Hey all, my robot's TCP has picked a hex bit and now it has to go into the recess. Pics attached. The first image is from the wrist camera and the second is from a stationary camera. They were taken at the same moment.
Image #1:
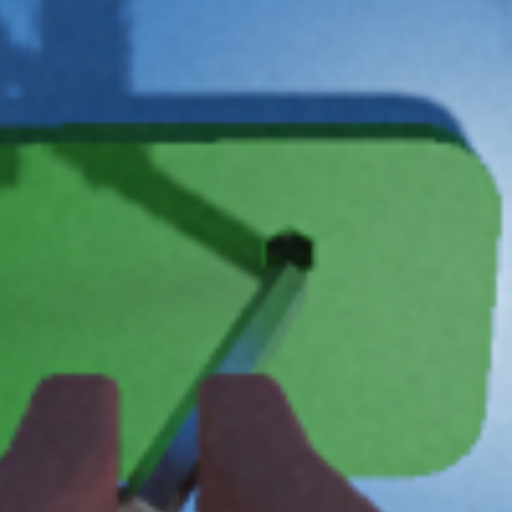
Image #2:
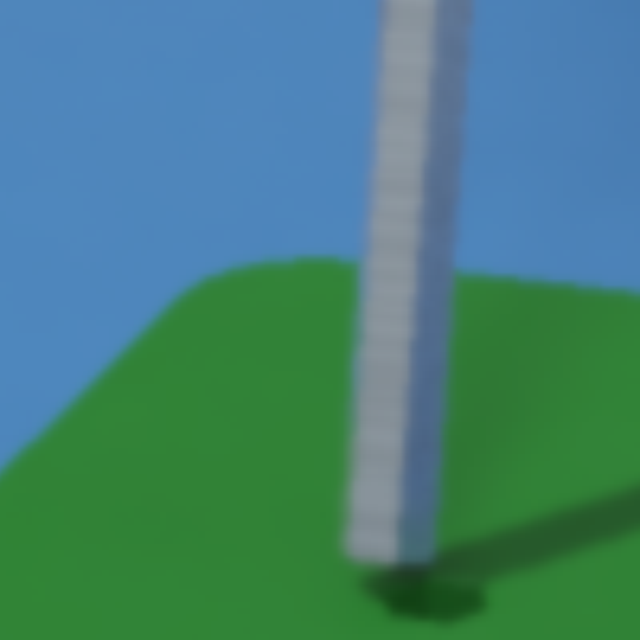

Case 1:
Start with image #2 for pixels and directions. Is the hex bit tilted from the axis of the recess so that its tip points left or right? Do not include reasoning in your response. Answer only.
Left
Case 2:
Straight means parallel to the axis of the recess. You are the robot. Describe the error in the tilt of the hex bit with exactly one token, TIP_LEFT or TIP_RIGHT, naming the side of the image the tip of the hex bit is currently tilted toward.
TIP_LEFT
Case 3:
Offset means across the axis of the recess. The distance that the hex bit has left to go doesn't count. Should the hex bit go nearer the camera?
Yes
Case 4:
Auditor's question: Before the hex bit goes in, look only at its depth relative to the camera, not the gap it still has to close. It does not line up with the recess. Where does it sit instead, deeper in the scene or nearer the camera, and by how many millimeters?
Deeper in the scene, 1 mm
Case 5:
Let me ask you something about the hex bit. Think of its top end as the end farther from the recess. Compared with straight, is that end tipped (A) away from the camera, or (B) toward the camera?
A
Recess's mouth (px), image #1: (289, 254)
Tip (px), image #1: (288, 283)
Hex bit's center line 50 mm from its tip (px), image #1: (187, 444)
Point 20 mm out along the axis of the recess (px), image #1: (302, 307)
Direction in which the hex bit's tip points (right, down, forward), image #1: [0.30, -0.39, 0.87]
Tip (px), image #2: (385, 561)
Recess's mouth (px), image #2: (437, 597)
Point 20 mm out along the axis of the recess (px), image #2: (432, 308)
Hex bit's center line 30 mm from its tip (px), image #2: (419, 95)
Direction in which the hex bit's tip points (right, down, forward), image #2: [-0.07, 0.99, 0.09]
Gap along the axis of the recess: 2 mm
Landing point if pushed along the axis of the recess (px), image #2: (386, 589)
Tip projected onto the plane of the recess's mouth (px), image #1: (287, 278)
